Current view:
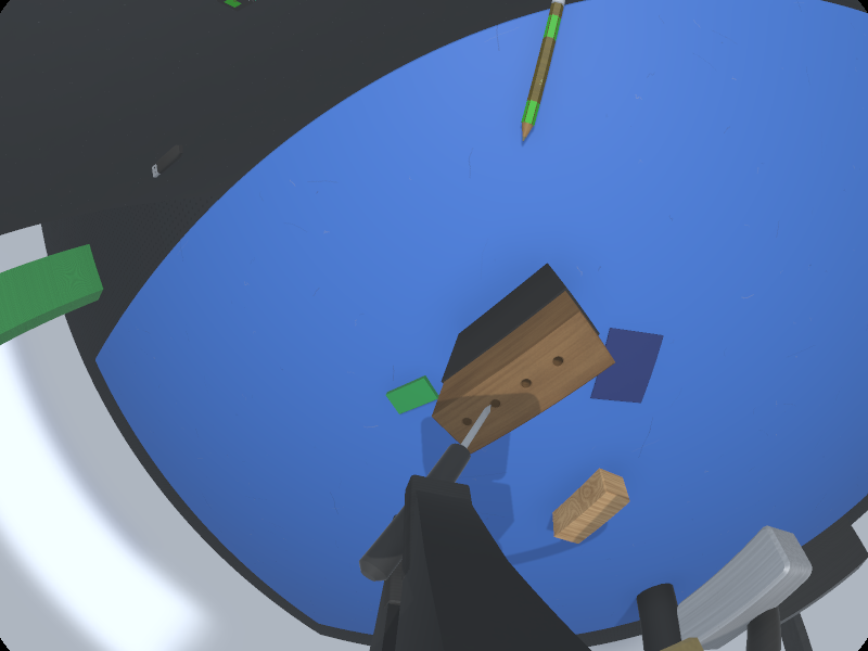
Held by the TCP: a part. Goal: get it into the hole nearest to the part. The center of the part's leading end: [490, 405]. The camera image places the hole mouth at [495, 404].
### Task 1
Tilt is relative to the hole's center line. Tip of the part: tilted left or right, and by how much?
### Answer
Right by 16°
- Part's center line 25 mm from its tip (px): [465, 443]
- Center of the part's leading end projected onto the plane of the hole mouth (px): [490, 402]
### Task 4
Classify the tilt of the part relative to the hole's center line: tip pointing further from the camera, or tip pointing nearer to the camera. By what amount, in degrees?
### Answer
2° nearer
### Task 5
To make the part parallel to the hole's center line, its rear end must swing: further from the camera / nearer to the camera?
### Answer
Nearer
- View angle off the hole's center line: 34°
